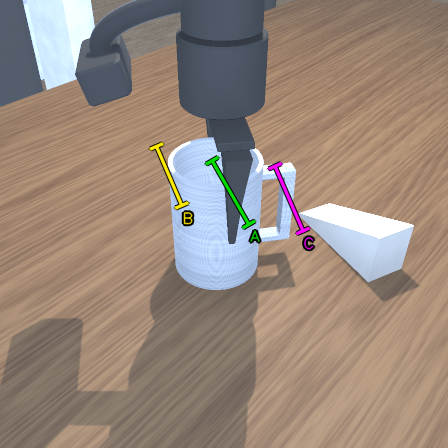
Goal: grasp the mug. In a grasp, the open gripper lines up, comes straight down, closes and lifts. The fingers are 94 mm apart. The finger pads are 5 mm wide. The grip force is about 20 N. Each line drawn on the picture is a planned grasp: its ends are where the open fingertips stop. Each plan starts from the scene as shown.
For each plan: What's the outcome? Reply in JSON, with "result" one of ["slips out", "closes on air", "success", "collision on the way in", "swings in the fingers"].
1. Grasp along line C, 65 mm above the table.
{"result": "success"}
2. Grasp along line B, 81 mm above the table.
{"result": "collision on the way in"}
